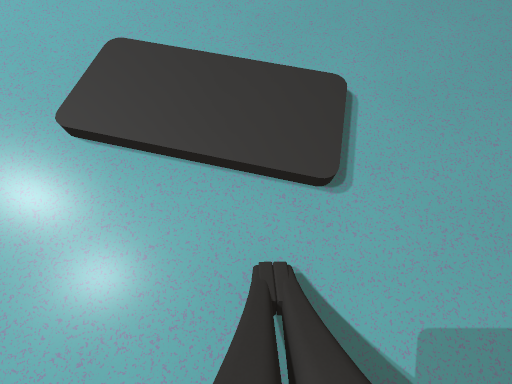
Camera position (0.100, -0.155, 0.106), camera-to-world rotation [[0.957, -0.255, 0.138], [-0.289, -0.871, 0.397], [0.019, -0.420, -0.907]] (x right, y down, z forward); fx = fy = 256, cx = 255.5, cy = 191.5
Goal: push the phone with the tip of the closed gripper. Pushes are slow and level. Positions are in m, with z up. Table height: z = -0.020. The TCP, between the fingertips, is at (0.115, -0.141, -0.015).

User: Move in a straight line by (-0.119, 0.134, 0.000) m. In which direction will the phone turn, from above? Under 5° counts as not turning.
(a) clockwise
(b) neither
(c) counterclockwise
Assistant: b

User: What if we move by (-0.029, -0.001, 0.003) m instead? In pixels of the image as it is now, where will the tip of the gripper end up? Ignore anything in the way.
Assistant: (208, 290)

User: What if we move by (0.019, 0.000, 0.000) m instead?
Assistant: (311, 256)

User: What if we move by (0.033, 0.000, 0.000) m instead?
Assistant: (338, 248)
